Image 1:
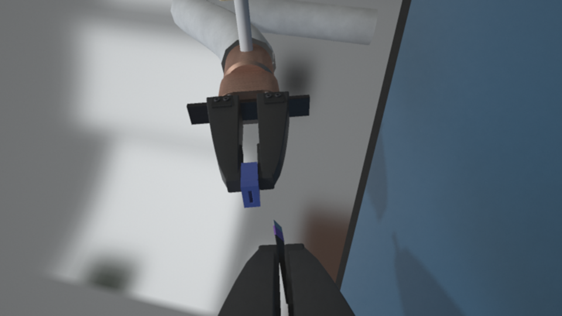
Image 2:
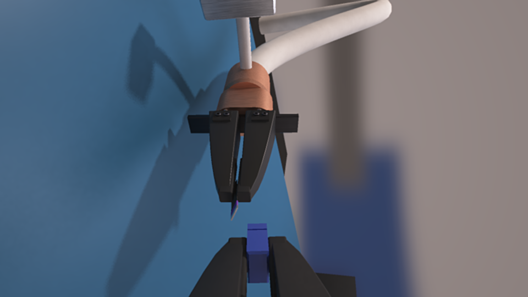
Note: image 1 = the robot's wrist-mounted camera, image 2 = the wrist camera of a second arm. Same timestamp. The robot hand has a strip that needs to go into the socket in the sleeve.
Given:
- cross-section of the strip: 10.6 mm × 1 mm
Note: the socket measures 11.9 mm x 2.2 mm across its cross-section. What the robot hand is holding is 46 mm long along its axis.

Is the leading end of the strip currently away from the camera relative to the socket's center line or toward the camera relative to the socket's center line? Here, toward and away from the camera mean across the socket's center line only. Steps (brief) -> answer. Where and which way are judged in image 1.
Image 1: tip at (276, 223), socket at (250, 197)
Image 2: tip at (234, 214), socket at (257, 238)
Let g be the gap along the axis, d the offset away from image 1's camera, and s the offset to the right in image 1
s ≈ 15.3 mm
In image 1 it looks 15.8 mm out along the axis: 0.76 g + 0.65 d - 0.04 s = 15.8
In image 2 it looks 15.8 mm out along the axis: 0.62 g - 0.78 d - 0.03 s = 15.8
Solving: g = 23.5 mm, d = -2.2 mm
Final answer: toward

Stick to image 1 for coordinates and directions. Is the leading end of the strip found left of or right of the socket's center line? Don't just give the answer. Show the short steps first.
Tip at (276, 223), socket at (250, 197)
Gap along the axis ≈ 23.4 mm
Pushed straight in, it lands at (274, 193)
Its miss has a component of 23.3 px right
Scale that way ≈ 1.52 px/mm
Offset = 23.3 / 1.52 = 15.3 mm
Final answer: right

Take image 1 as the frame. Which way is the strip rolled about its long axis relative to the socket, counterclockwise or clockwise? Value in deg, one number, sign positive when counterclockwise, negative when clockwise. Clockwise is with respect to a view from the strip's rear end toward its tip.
26

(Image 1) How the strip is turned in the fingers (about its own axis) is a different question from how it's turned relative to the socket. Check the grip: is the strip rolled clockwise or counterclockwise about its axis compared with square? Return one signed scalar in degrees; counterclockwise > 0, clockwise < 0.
26
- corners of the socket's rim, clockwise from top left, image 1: (248, 191), (251, 191), (253, 202), (250, 203)
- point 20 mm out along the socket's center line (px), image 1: (251, 222)
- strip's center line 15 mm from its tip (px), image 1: (280, 246)
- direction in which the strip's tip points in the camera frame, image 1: [-0.14, -0.67, 0.73]
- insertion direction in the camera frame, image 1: [-0.07, -0.64, 0.76]
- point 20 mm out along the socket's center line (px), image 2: (256, 218)
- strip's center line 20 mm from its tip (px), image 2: (234, 199)
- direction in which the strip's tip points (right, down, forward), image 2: [0.08, 0.28, -0.96]
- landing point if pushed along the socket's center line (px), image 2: (231, 236)
